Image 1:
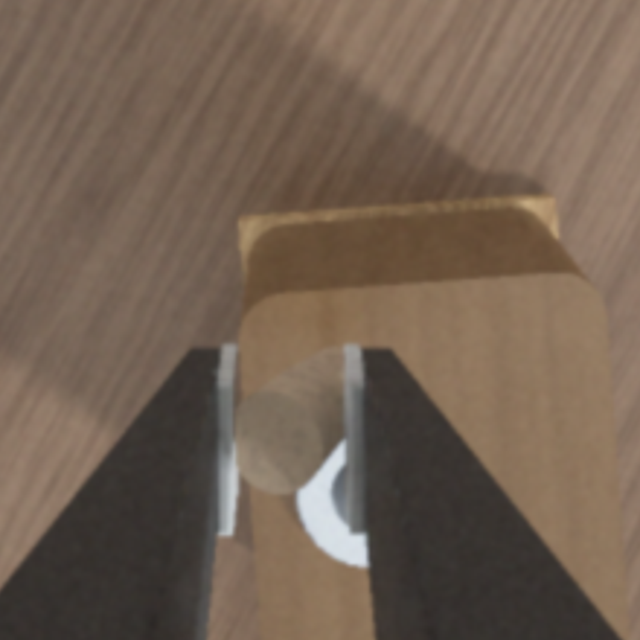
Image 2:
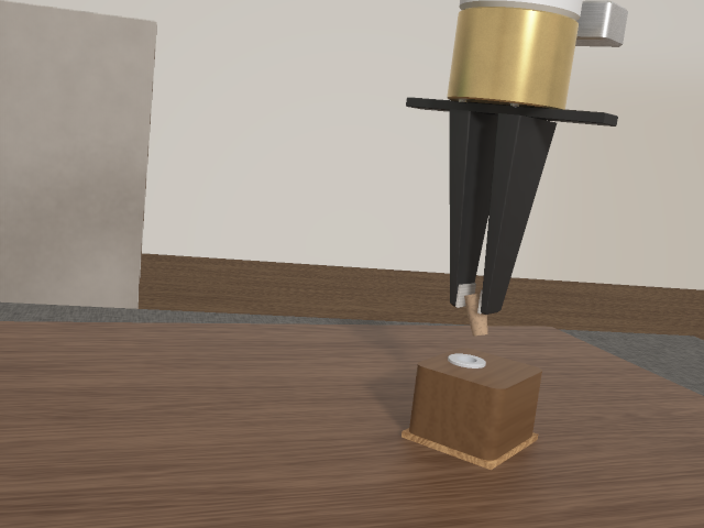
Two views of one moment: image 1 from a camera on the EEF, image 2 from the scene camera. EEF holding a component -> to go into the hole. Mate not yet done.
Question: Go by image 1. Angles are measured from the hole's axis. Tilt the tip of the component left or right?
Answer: Left

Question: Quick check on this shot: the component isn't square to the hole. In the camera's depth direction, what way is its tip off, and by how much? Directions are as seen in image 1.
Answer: Away from the camera, 5°

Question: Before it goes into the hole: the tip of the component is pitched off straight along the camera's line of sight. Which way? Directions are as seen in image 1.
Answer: Away from the lens

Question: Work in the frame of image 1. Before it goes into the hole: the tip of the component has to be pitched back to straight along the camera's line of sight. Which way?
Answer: Toward the lens

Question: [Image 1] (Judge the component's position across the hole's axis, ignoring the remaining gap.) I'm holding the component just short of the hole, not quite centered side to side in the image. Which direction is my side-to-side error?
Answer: Leftward.

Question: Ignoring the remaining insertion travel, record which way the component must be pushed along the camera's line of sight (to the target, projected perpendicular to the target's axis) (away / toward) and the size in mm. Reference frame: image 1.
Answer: Away, 21 mm

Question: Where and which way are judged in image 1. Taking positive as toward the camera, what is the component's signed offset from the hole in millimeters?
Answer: +21 mm
